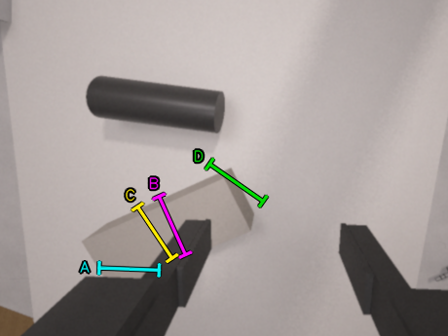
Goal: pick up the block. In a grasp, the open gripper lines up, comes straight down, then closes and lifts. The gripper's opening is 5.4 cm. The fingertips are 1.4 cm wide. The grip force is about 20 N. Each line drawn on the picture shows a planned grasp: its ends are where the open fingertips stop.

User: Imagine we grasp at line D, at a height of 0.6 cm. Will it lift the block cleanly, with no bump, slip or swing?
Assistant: No
